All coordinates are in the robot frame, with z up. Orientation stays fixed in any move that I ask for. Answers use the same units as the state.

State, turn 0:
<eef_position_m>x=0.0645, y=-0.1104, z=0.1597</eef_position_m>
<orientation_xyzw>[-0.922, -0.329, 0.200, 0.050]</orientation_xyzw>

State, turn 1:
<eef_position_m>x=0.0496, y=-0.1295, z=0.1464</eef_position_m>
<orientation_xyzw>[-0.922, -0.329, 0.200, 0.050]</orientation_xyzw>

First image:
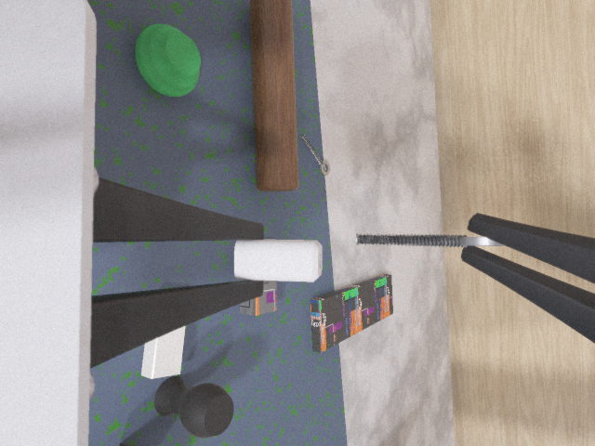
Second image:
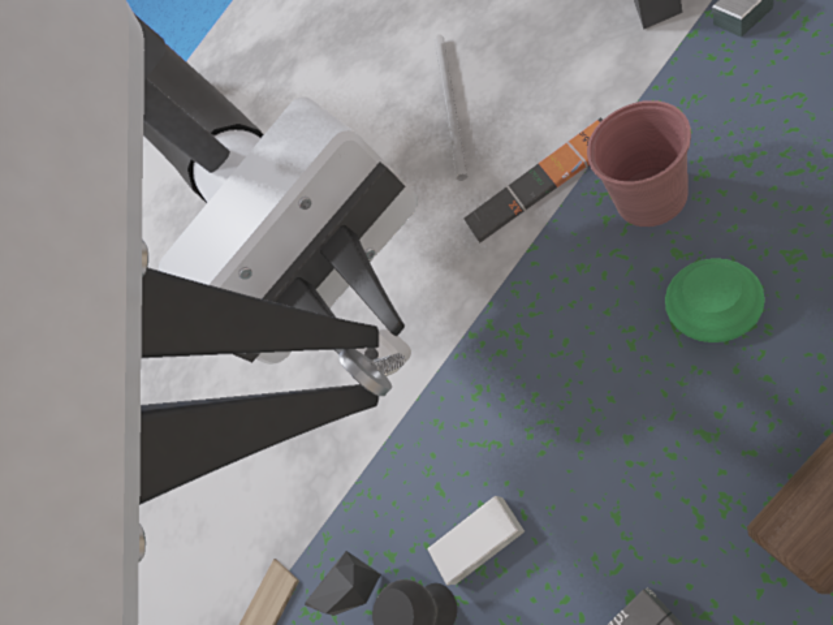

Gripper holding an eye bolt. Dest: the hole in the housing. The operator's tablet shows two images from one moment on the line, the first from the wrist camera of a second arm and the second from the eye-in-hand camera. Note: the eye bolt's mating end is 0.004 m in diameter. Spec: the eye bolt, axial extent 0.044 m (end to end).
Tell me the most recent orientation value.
[-0.922, -0.329, 0.200, 0.050]
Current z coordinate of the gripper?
0.1464 m
